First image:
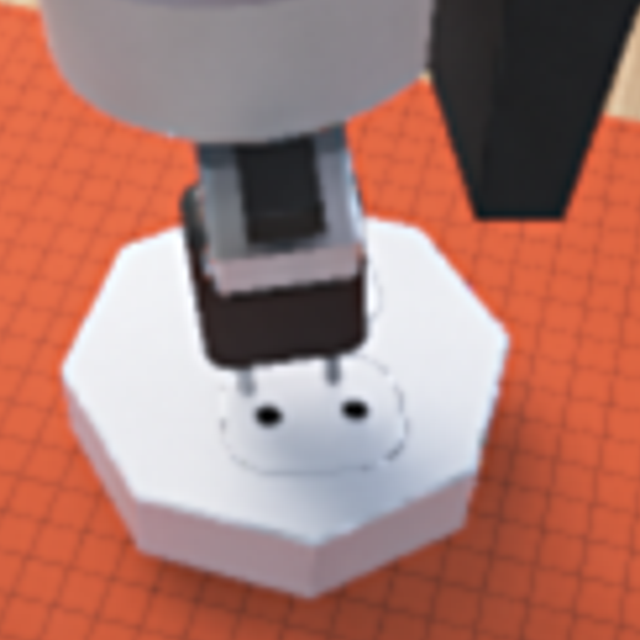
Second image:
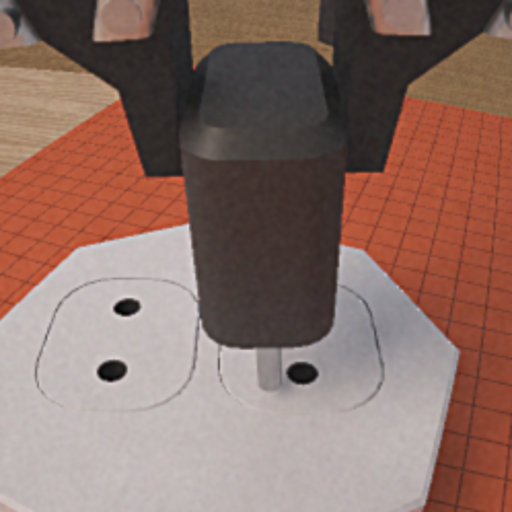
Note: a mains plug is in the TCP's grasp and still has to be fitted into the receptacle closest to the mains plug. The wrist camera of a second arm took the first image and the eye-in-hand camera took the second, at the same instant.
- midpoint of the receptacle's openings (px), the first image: x=311, y=412
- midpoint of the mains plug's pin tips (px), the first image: x=289, y=384
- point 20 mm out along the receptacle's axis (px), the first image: x=315, y=353
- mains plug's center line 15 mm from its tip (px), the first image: x=284, y=338
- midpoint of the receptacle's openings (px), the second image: x=299, y=339
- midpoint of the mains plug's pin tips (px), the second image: x=268, y=345
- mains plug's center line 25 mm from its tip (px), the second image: x=266, y=244
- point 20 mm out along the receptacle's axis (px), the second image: x=305, y=257
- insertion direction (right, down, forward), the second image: [-0.04, 0.81, 0.58]
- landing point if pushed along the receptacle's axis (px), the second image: x=268, y=353
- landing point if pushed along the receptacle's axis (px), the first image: x=289, y=391
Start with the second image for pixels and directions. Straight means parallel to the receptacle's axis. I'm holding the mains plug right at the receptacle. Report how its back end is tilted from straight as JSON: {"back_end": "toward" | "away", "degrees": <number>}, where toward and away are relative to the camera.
{"back_end": "toward", "degrees": 5.5}
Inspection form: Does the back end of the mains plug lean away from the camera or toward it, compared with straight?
The back end leans 5.5° toward the camera.
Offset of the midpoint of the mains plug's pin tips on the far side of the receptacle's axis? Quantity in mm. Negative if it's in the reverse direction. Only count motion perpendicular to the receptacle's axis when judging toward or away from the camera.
-4.6
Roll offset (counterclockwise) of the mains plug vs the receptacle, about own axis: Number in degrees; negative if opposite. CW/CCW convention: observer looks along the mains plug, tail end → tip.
0.0
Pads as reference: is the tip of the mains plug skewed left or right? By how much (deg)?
0.0°
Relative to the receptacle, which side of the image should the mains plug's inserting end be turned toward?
Left
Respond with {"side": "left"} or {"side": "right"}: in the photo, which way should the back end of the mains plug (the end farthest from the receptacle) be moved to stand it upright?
{"side": "right"}
